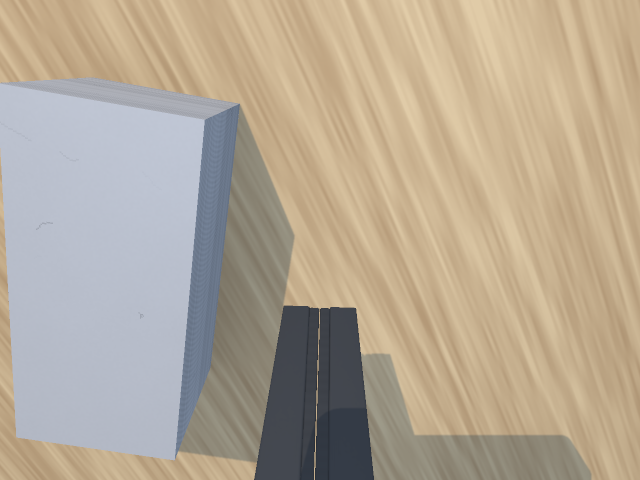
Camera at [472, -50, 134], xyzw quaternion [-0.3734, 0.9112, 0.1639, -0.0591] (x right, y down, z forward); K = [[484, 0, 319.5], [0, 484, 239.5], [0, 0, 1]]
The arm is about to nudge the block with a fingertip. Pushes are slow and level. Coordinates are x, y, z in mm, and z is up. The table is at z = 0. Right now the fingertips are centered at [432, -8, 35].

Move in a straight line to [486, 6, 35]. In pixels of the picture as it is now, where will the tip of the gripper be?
[98, 213]

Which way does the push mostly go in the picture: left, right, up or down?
left

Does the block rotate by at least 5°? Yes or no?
Yes
